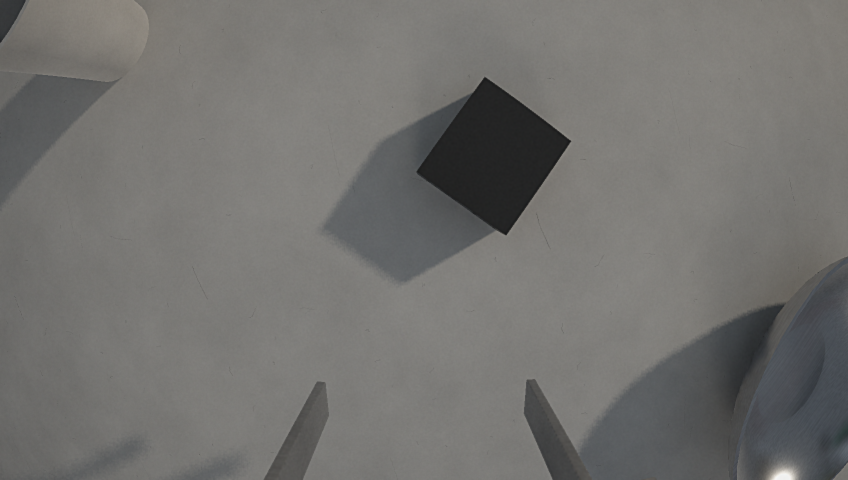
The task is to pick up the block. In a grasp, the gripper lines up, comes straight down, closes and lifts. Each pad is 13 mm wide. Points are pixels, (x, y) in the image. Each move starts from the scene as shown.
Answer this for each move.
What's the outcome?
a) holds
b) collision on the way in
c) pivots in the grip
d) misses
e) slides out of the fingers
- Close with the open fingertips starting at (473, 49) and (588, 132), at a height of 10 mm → d
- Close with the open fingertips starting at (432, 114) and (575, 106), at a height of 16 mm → e
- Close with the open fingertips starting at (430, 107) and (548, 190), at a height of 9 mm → a
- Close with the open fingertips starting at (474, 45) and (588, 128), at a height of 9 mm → d
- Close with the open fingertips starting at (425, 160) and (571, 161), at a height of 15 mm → b
